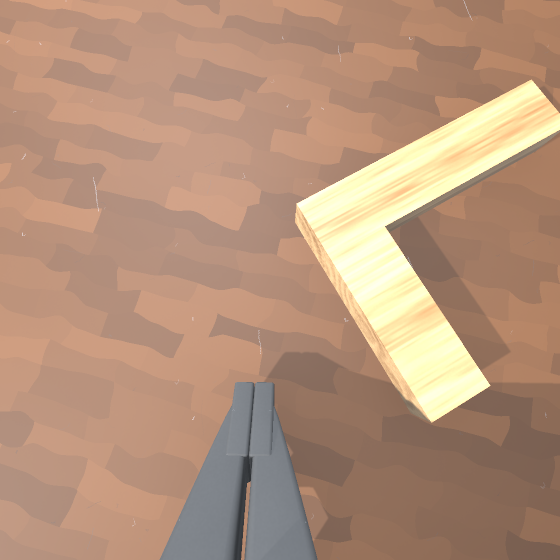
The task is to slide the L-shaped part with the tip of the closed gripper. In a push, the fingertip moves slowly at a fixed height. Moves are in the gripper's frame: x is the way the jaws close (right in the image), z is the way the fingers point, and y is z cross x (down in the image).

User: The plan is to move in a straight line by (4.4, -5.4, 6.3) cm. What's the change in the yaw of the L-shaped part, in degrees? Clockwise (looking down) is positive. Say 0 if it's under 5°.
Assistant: 20
